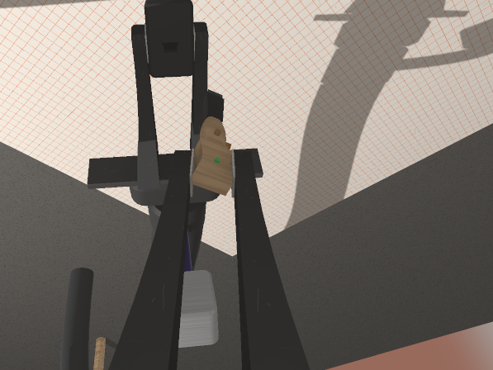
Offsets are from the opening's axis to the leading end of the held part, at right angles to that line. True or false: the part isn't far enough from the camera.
False
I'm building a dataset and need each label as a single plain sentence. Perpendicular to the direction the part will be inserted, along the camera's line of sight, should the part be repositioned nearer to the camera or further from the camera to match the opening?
It should be repositioned nearer to the camera.
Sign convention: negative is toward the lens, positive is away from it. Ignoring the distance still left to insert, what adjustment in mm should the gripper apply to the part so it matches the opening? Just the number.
-28.4
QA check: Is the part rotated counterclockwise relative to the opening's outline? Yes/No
No
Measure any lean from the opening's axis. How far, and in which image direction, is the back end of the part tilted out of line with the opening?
10° to the left
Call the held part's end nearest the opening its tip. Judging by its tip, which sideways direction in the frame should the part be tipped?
Left
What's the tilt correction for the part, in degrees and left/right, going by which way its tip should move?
10° left
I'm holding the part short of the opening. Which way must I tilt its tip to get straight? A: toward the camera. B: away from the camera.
B
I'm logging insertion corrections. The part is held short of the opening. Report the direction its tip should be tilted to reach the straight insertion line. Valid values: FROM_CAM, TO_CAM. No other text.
FROM_CAM
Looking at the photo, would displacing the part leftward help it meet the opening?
Yes
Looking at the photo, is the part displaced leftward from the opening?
No
